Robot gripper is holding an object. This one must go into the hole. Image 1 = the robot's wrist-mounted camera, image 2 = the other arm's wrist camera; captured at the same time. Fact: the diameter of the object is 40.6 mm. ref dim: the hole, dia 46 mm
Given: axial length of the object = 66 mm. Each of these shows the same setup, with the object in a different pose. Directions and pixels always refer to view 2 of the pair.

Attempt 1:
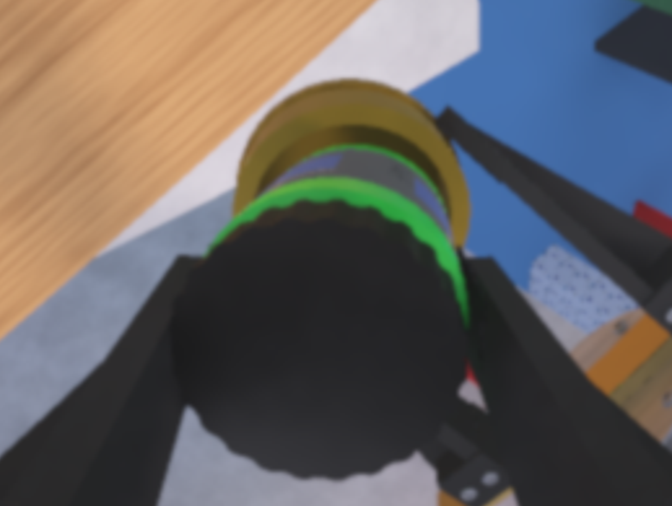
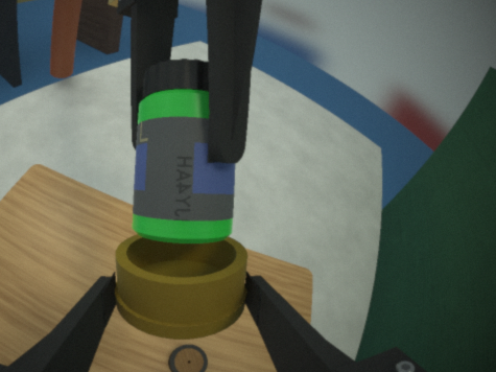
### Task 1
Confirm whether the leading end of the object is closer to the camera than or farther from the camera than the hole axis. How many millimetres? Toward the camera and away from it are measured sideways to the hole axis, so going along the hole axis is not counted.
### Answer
closer, 0.6 mm

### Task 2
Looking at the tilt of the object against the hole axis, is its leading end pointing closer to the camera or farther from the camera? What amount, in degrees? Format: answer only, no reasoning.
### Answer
closer, 11 degrees

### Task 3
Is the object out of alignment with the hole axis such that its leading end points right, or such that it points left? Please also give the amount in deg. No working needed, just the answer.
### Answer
left, 2 degrees

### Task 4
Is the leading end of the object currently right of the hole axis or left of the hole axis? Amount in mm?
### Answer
0.0 mm

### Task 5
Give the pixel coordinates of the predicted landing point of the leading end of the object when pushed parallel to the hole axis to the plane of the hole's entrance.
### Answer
(181, 250)

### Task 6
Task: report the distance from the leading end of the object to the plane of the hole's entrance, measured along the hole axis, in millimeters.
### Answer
7.5 mm

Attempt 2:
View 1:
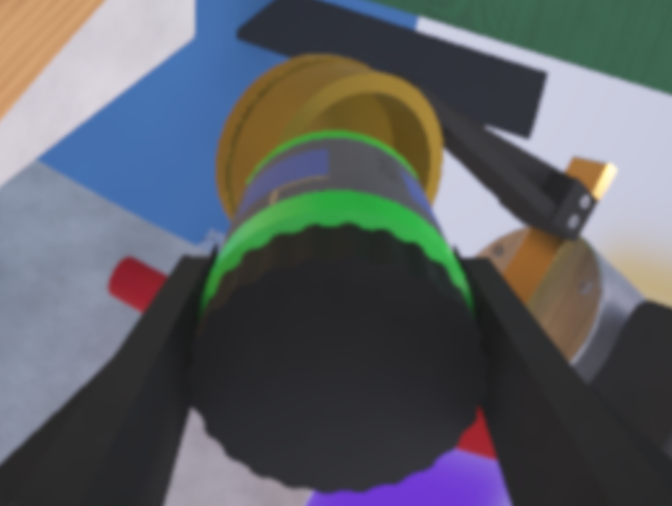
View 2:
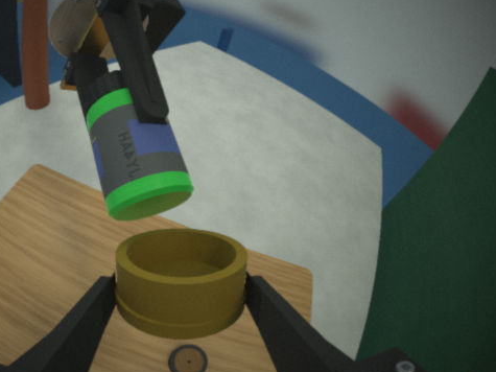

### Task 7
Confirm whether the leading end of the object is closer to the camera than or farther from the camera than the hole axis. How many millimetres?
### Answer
farther, 13.4 mm

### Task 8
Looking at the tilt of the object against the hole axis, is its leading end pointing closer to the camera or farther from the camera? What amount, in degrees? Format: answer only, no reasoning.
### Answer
closer, 28 degrees

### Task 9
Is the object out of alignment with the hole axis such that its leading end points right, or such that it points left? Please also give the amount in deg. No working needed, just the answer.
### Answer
right, 18 degrees

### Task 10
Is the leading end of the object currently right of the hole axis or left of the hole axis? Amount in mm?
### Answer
left, 12.4 mm

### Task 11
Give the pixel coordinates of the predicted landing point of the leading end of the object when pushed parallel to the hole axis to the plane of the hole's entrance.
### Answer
(153, 238)

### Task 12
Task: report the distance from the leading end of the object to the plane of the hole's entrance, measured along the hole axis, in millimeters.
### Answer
15.0 mm

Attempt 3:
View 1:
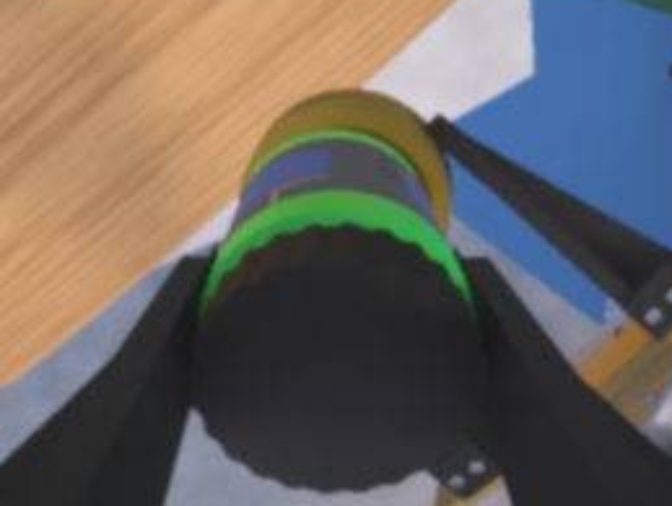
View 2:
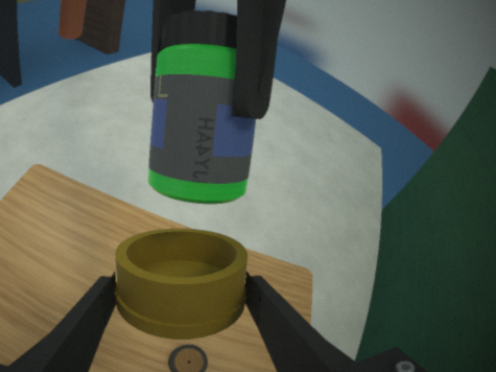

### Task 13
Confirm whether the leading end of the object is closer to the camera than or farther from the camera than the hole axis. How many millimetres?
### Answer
farther, 5.0 mm

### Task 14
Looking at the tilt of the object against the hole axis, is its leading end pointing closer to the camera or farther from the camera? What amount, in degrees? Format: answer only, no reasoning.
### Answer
farther, 5 degrees

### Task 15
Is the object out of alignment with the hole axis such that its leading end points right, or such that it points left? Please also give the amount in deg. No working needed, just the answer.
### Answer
left, 5 degrees

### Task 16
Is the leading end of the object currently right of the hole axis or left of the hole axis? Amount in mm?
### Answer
right, 5.7 mm

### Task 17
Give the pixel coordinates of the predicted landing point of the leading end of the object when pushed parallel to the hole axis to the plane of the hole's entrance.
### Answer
(195, 245)

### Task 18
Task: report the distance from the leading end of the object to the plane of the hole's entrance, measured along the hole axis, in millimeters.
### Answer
25.6 mm

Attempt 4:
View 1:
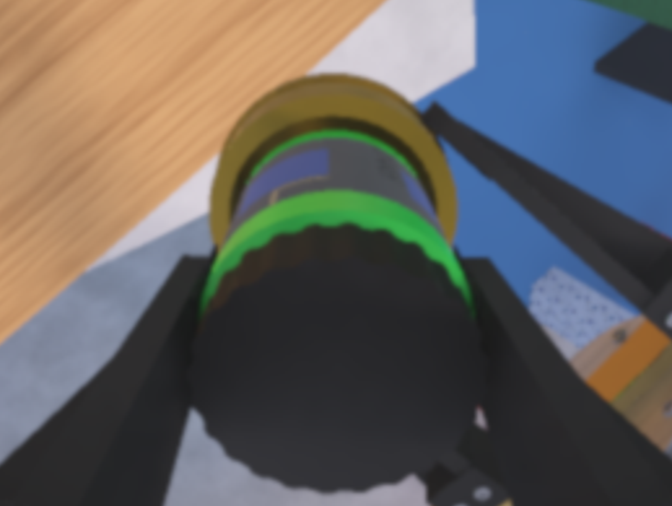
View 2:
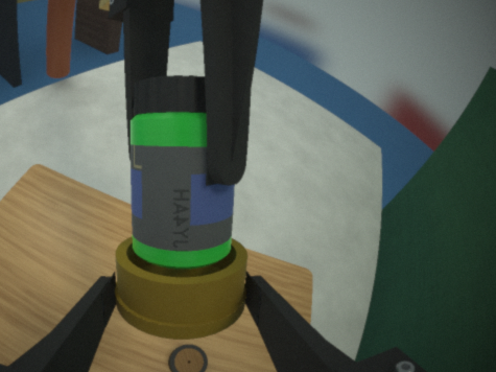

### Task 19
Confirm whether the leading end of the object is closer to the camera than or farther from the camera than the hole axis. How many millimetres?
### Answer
0.0 mm

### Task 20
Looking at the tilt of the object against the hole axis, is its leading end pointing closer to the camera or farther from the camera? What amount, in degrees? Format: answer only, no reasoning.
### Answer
0 degrees

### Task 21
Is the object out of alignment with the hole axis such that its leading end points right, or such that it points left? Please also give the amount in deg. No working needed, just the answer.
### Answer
0 degrees

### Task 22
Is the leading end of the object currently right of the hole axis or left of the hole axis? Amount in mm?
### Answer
0.0 mm

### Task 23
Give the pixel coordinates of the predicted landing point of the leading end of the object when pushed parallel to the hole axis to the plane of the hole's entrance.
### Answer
(181, 250)

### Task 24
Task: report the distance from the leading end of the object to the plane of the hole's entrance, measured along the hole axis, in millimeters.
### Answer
0.7 mm

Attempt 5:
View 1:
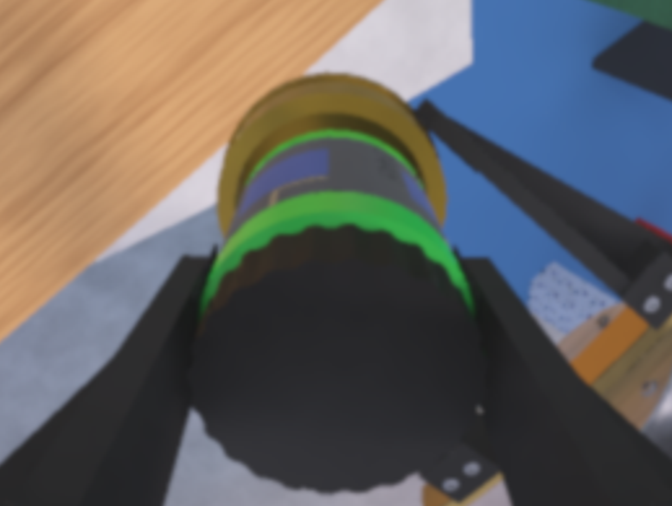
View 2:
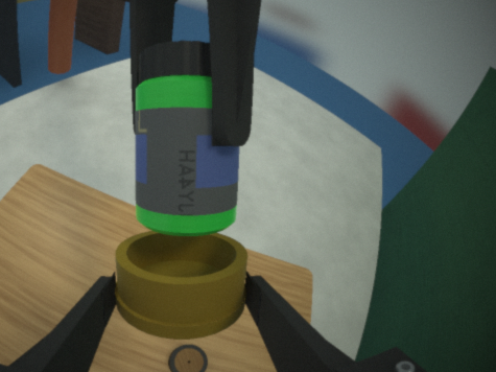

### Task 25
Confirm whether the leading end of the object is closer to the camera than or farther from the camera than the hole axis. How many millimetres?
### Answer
farther, 1.1 mm

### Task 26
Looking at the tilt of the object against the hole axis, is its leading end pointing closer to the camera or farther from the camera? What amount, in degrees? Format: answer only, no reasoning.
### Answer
0 degrees

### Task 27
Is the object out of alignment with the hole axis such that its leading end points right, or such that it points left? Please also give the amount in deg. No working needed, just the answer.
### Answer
0 degrees

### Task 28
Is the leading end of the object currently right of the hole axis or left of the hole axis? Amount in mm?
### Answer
right, 1.5 mm

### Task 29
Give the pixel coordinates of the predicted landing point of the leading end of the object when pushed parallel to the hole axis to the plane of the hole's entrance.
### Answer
(185, 249)

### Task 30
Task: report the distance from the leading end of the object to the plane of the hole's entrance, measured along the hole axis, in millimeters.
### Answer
13.1 mm
